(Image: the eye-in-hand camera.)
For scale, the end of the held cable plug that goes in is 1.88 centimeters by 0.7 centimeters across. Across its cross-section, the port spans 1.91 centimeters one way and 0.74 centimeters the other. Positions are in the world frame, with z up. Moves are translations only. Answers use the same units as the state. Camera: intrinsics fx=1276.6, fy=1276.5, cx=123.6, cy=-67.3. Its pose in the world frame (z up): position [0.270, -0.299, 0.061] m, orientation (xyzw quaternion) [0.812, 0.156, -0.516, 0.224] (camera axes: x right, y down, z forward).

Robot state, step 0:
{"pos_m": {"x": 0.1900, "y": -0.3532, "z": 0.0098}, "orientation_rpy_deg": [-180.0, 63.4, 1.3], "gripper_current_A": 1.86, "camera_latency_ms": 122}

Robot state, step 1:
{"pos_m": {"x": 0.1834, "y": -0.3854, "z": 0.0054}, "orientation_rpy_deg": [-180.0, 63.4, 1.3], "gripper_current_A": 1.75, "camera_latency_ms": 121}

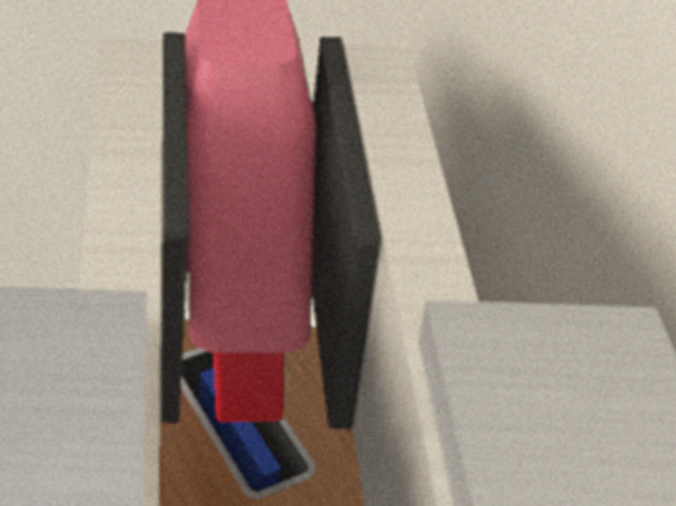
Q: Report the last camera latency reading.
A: 121 ms

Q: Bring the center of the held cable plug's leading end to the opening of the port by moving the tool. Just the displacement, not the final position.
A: {"x": 0.0000, "y": -0.0092, "z": 0.0000}

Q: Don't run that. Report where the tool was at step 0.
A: {"x": 0.1900, "y": -0.3532, "z": 0.0098}
